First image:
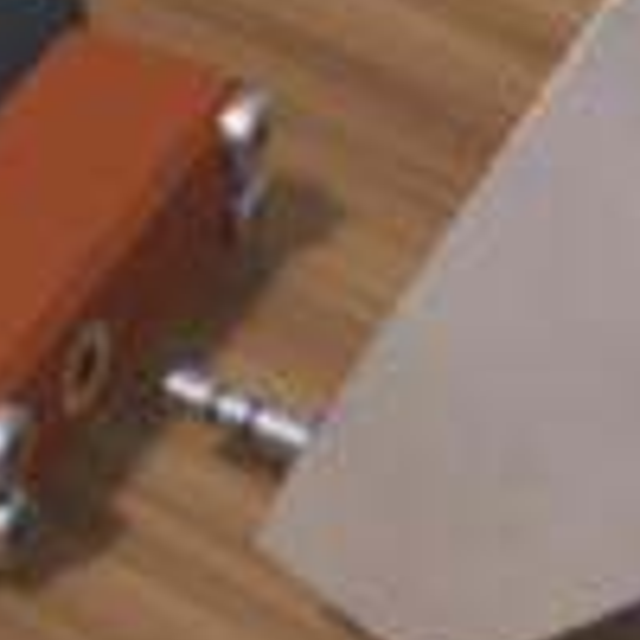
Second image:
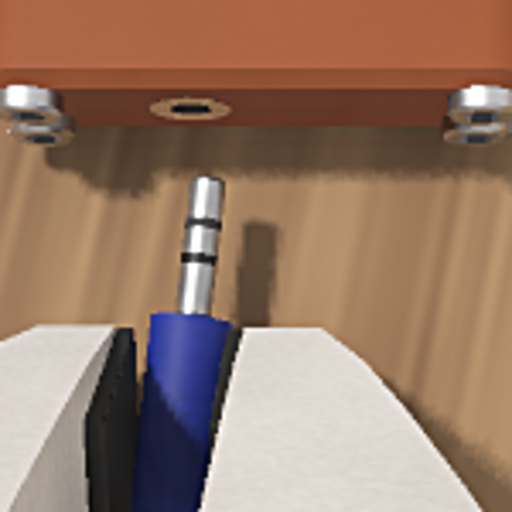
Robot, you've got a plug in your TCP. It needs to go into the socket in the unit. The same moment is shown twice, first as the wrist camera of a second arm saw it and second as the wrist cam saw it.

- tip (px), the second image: (208, 178)
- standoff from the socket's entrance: 6.8 mm
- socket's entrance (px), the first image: (85, 366)
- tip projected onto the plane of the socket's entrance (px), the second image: (210, 110)
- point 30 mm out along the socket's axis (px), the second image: (184, 415)
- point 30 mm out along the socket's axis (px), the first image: (423, 483)
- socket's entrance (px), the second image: (190, 108)
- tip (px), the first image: (171, 384)
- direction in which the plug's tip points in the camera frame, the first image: [-0.85, -0.39, 0.36]
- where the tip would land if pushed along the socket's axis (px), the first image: (96, 358)
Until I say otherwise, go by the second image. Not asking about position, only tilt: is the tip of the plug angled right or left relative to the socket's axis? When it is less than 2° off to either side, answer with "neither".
right
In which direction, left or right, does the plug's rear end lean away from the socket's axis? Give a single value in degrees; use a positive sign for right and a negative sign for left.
-6
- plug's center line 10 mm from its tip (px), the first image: (276, 429)
